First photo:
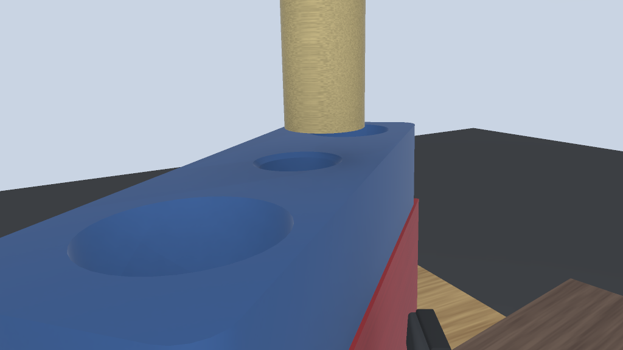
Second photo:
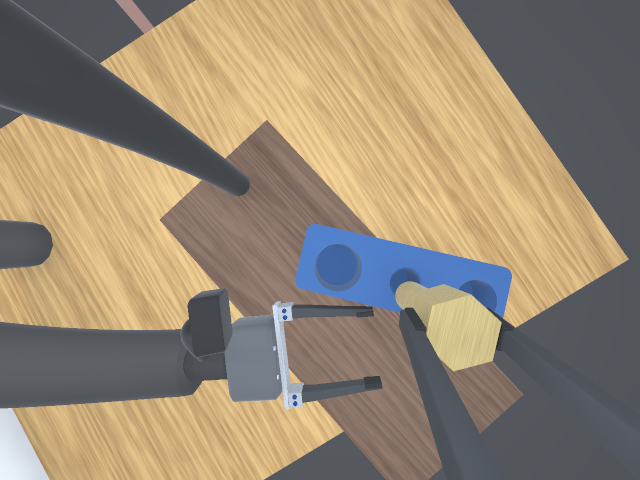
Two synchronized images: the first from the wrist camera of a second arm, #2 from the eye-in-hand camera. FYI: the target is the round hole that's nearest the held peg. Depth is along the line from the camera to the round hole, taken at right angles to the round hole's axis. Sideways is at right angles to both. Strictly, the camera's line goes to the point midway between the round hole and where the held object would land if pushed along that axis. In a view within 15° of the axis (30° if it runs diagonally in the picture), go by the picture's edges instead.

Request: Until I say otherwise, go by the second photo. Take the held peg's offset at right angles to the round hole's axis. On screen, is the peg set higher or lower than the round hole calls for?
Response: lower
